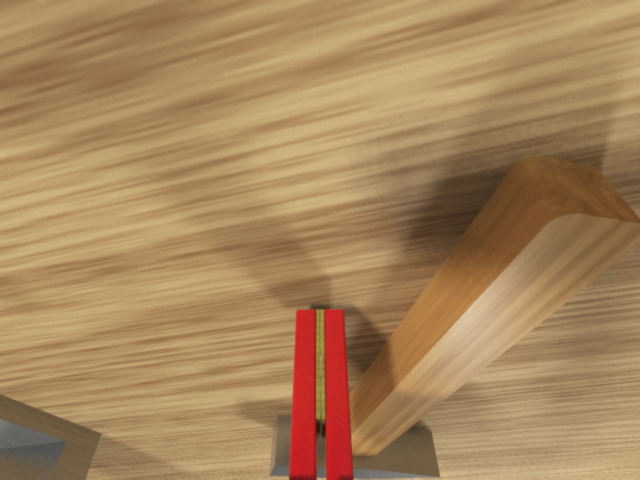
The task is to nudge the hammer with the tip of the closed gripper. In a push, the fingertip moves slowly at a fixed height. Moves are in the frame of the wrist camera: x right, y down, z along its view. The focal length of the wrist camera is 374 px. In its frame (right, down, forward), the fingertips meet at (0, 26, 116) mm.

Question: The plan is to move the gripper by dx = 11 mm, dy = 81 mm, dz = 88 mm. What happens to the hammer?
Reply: It slides along with almost no turn.

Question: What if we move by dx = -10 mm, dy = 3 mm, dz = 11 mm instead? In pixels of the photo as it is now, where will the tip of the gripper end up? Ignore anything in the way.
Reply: (290, 325)
